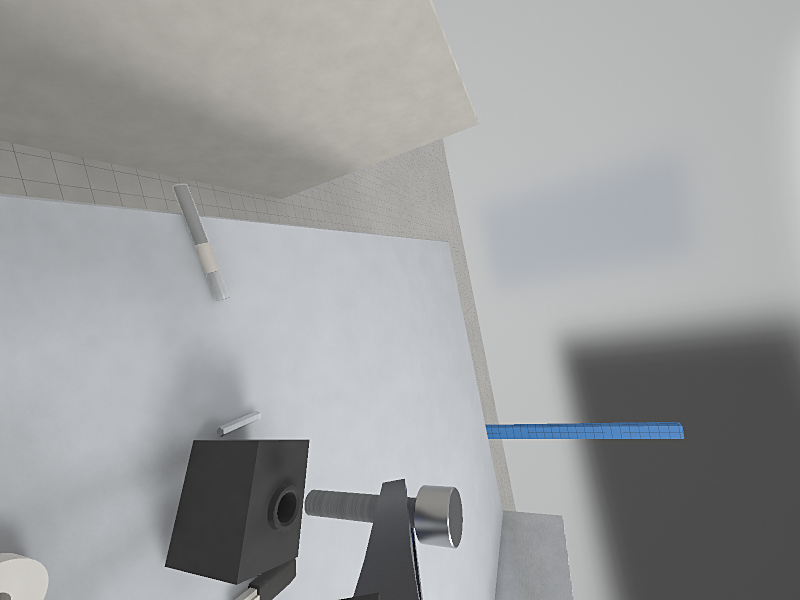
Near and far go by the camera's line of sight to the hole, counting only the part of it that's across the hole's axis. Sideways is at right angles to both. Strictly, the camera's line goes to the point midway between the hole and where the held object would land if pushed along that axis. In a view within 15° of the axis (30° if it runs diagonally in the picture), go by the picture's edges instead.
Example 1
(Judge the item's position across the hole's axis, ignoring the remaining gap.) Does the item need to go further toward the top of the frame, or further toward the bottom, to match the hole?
Further toward the bottom
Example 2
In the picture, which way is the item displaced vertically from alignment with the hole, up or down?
Up
